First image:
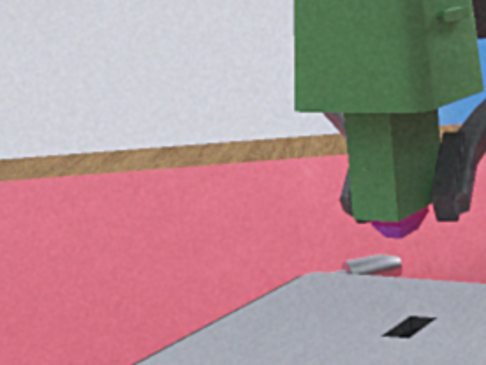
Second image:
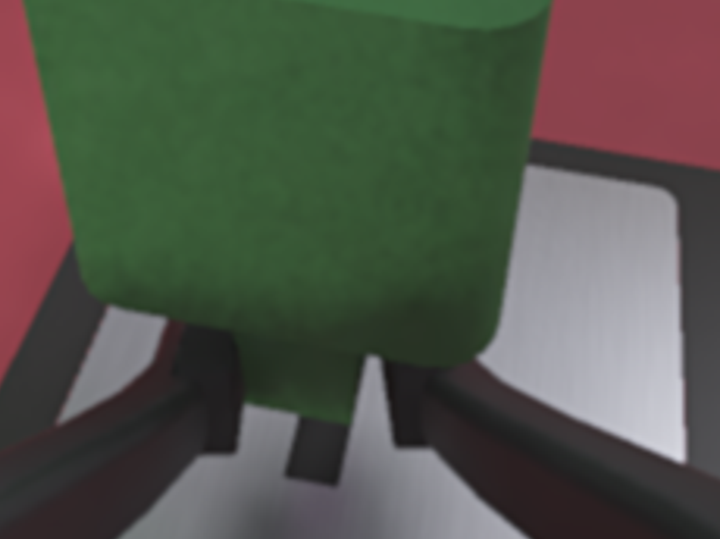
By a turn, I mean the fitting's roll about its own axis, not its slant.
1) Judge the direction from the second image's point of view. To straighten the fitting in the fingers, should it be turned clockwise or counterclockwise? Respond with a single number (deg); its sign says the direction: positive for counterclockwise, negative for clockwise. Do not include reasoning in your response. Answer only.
14
